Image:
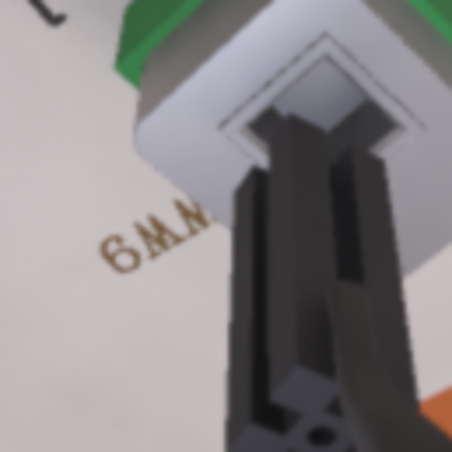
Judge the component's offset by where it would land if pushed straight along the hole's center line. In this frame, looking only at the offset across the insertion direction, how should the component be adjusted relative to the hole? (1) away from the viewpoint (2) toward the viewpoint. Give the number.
2

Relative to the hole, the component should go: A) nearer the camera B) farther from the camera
A

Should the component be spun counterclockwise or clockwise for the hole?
Clockwise

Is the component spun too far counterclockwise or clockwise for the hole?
Counterclockwise

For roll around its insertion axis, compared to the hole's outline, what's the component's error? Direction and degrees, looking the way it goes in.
Counterclockwise 16°

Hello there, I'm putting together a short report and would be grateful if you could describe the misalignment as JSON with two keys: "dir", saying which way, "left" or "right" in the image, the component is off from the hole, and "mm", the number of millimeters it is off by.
{"dir": "left", "mm": 3}

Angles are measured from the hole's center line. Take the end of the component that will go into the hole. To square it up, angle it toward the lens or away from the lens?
Away from the lens

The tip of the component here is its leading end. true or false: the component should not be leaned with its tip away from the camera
false

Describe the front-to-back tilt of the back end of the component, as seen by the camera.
Leaning away from the camera

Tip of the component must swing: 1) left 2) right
1

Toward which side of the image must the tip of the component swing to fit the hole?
Left

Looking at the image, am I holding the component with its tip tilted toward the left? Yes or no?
No

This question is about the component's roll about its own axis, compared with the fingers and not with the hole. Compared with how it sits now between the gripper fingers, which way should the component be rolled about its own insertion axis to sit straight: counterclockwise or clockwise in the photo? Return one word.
counterclockwise

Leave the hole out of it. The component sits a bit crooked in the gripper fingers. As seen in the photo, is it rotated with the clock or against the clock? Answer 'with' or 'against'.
with

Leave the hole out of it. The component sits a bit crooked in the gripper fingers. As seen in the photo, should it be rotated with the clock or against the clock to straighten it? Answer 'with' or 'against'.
against
